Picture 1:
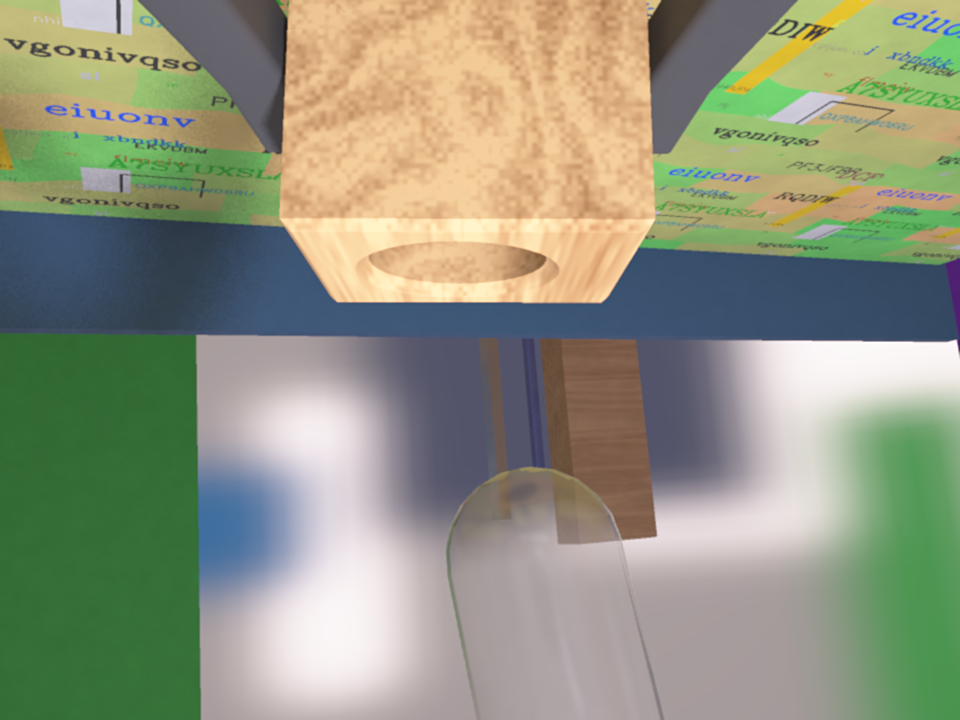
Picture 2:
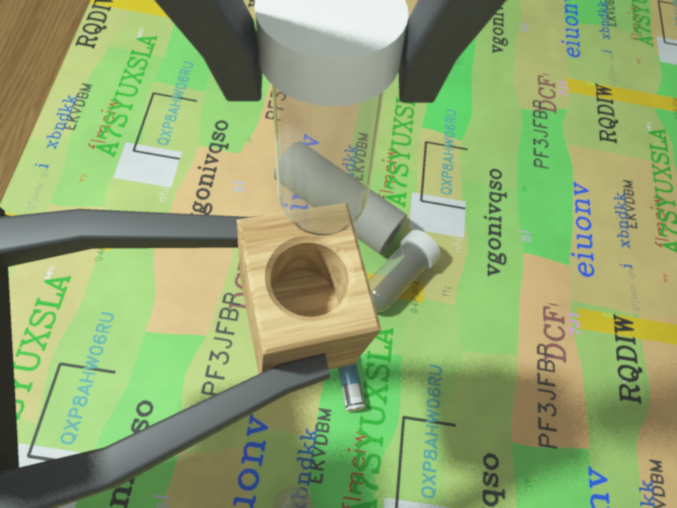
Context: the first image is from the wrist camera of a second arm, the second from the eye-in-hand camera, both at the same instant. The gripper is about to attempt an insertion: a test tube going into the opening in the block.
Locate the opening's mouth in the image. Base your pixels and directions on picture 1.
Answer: [457, 272]
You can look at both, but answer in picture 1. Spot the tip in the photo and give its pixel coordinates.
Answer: [514, 470]
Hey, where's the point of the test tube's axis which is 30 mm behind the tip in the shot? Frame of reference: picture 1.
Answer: [559, 673]
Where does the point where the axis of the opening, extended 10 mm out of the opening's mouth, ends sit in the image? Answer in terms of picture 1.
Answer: [457, 335]
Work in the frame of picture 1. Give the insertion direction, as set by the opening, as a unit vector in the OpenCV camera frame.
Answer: [0.00, -0.98, 0.18]
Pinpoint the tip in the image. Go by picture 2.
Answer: [322, 216]
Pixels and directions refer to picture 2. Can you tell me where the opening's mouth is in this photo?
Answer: [310, 277]
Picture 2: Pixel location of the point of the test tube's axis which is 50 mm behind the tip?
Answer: [327, 93]
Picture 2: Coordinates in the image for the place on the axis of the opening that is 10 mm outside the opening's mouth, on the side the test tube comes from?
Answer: [313, 267]
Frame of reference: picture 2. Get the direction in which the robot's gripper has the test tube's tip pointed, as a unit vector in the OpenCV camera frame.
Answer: [-0.06, 0.55, 0.83]
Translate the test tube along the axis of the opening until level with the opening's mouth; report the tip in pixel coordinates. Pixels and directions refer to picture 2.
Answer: [312, 252]
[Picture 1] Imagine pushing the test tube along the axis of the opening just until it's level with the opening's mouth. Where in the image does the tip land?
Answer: [513, 277]
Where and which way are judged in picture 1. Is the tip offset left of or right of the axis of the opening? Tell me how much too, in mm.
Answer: Right, 9 mm
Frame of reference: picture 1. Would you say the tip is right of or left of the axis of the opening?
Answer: Right
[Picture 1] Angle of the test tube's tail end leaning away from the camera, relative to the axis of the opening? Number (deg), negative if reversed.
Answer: -2
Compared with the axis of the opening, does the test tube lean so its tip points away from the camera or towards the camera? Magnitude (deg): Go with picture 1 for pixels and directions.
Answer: Away, 2°
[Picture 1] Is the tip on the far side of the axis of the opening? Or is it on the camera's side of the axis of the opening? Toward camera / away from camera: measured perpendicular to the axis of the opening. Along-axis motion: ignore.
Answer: Far side
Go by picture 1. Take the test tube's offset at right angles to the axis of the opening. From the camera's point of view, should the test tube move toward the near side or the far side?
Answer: Toward the near side.
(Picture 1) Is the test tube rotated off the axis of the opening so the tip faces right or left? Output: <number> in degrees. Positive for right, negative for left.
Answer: -12
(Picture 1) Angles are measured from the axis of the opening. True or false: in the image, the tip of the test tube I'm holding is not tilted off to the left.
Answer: False
